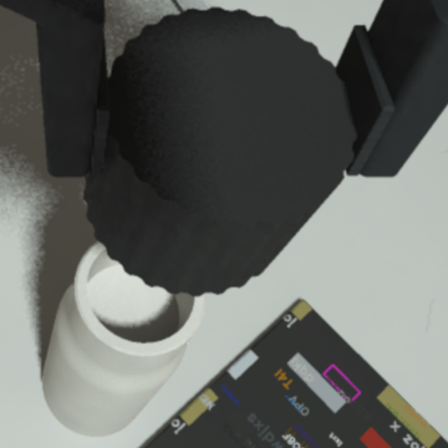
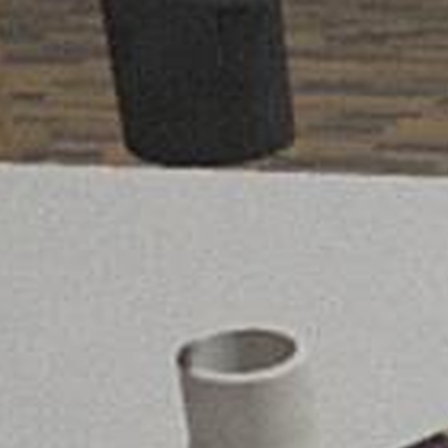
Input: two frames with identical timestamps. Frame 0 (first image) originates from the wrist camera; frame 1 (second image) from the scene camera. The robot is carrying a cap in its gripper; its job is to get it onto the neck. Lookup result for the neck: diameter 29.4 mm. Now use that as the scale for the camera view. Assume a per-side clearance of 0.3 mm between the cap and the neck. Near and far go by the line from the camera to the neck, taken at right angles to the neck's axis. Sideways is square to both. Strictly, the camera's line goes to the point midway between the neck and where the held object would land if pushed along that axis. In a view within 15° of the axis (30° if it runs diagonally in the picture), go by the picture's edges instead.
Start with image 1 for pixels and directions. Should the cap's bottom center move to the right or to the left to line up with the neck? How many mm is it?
0.2 mm right
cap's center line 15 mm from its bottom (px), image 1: (206, 156)
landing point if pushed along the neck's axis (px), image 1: (140, 288)
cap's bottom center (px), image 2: (211, 140)
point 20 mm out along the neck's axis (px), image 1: (156, 257)
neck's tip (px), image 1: (140, 289)
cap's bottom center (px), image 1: (185, 197)
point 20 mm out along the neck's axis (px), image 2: (230, 267)
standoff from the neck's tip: 48.4 mm
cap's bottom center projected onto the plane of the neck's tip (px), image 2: (241, 351)
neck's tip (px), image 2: (242, 351)
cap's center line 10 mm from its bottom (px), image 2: (204, 92)
